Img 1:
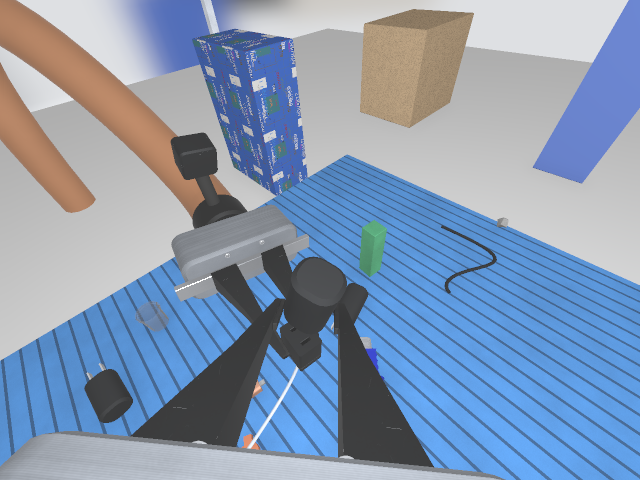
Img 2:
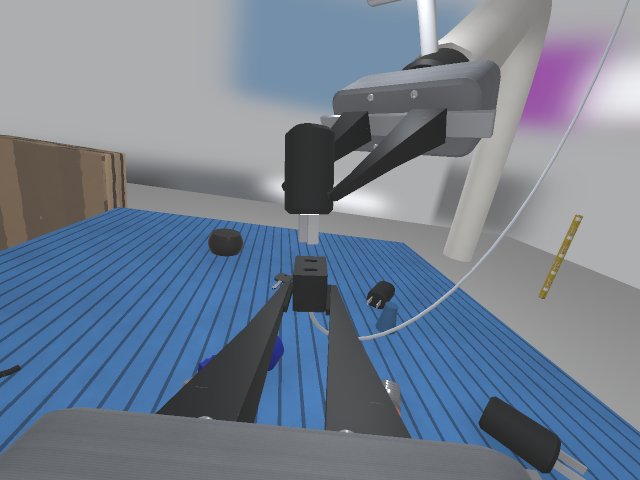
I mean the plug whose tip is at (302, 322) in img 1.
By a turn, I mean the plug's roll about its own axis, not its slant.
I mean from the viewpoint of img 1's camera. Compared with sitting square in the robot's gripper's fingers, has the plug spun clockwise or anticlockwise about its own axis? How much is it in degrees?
clockwise, 24°
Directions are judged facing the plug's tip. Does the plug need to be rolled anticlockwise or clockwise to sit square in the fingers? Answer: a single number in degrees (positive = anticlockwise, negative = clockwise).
-24
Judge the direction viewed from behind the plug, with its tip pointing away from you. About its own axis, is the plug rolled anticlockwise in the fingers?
no
